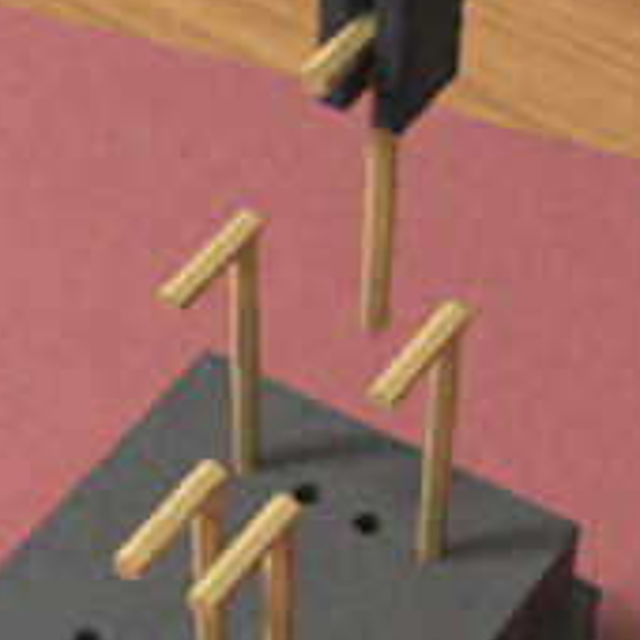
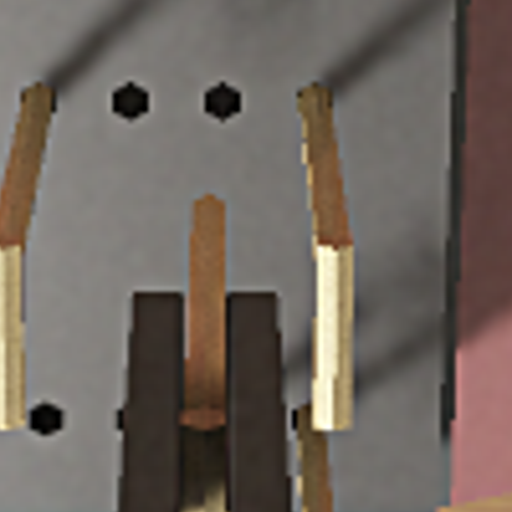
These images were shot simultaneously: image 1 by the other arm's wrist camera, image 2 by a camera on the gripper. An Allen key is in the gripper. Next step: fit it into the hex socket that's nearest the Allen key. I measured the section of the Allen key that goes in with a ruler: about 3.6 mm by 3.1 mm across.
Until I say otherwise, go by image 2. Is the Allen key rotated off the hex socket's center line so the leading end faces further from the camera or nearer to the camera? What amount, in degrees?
1° further
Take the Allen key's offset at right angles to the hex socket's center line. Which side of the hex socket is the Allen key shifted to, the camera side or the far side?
The camera side, 1.6 mm.
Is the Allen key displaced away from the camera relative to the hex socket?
No
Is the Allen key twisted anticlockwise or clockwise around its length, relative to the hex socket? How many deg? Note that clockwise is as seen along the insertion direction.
Unclear from this view: probably between 16° clockwise and 22° anticlockwise. A closer look or another angle would help.
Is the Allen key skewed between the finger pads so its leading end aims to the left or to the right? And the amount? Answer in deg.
1° right
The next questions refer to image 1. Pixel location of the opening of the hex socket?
(368, 523)
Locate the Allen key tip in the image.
(374, 326)
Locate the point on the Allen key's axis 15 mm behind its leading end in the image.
(379, 230)
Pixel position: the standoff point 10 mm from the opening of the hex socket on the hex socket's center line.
(370, 471)
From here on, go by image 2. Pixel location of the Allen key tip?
(208, 210)
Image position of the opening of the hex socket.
(222, 102)
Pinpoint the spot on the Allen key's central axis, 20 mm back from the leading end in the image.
(207, 297)
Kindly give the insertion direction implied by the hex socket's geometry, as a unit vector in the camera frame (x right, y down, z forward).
[0.00, -0.30, 0.95]
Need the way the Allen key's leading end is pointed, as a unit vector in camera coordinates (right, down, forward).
[0.01, -0.27, 0.96]
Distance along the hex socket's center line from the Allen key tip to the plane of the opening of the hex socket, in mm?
33.8 mm
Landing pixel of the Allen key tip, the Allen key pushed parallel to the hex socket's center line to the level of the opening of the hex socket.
(209, 87)
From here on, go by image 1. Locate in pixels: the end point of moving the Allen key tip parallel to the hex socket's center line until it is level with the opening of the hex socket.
(365, 511)
